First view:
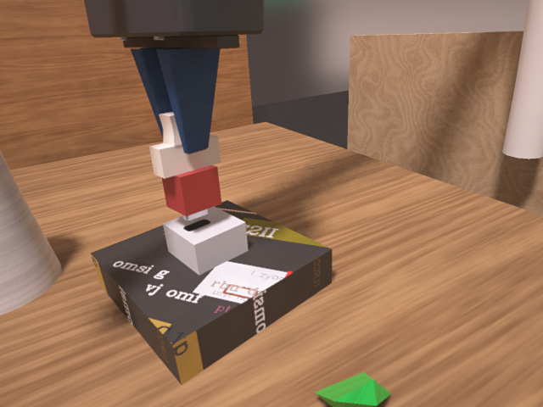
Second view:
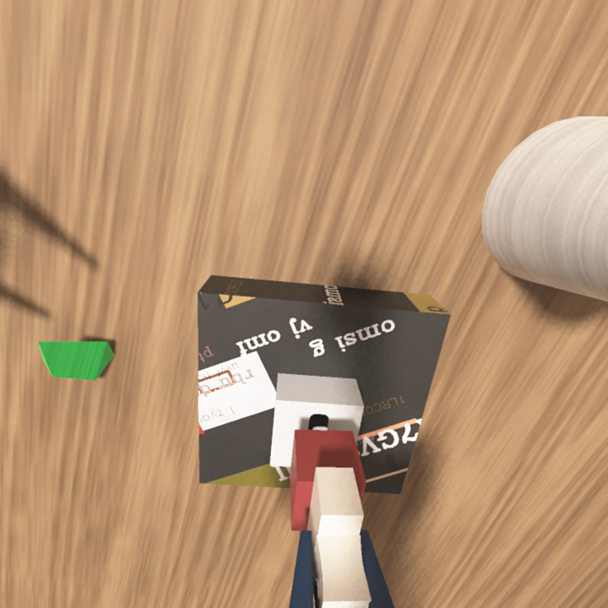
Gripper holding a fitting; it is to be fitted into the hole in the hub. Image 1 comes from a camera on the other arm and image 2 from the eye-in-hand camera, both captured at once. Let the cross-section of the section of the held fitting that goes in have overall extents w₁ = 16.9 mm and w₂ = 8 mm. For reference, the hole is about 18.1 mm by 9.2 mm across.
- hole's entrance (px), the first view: (197, 225)
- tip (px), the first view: (195, 215)
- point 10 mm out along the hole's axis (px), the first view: (195, 211)
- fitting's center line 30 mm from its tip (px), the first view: (189, 171)
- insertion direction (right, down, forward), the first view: [0.06, 0.91, 0.42]
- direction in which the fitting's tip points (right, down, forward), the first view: [0.06, 0.93, 0.37]
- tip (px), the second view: (318, 440)
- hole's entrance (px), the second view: (317, 429)
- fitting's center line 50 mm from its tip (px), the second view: (334, 558)
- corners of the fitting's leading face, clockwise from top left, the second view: (312, 426), (328, 427), (324, 453), (308, 453)
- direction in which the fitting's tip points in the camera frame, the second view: [-0.06, -0.40, 0.92]
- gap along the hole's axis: 7.0 mm
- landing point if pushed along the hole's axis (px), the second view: (317, 429)
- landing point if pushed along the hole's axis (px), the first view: (197, 225)
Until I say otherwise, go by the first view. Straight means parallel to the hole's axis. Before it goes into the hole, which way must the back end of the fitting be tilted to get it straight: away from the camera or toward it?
The back end must be tilted 3° toward the camera.
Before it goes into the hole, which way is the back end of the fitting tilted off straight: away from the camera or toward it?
The back end is tilted 3° away from the camera.
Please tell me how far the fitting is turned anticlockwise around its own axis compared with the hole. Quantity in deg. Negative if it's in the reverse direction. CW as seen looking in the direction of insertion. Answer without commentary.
1
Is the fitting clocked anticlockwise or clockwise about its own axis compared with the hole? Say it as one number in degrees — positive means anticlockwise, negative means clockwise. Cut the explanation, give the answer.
1
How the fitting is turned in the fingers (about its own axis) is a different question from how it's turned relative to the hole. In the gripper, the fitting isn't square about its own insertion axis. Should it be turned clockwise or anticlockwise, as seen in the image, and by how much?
anticlockwise, 6°
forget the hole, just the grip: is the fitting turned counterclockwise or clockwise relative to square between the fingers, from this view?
clockwise
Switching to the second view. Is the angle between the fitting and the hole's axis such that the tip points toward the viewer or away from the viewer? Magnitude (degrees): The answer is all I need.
toward, 2°
